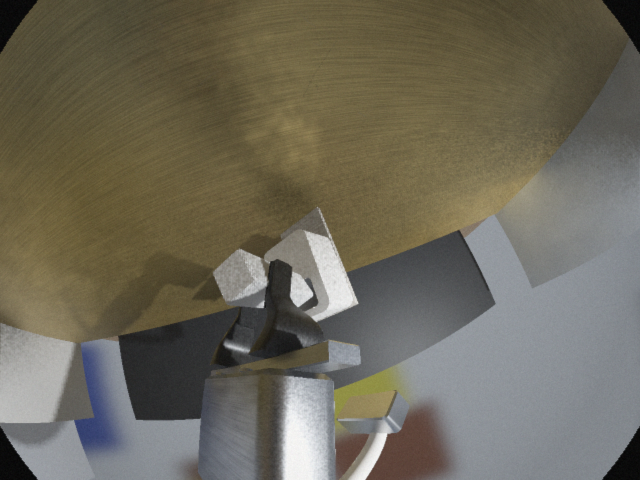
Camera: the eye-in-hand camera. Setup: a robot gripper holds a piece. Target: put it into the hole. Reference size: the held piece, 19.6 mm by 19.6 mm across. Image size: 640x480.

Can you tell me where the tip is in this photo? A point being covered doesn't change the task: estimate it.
(296, 292)
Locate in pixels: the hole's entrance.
(303, 295)
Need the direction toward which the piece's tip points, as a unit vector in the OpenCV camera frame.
[0.30, 0.30, 0.91]
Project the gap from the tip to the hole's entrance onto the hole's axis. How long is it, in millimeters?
9 mm
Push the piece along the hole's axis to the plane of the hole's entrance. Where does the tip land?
(304, 292)
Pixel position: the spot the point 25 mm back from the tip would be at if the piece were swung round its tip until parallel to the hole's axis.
(271, 292)
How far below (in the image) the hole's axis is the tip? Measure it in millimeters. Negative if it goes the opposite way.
-3
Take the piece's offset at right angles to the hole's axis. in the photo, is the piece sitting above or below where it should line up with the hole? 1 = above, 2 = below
1
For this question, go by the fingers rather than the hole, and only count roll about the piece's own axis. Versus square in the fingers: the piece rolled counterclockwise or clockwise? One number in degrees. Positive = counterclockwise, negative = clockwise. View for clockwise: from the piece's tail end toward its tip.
15
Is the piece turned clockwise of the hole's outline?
No.
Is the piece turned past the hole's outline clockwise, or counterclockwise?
counterclockwise
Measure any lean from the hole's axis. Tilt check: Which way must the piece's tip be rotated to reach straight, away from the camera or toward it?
The tip must be rotated 18° toward the camera.
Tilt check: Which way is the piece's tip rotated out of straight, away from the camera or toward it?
The tip is rotated 18° away from the camera.
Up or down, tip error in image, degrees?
Down 5°
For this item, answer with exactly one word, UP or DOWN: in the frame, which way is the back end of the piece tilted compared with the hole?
UP
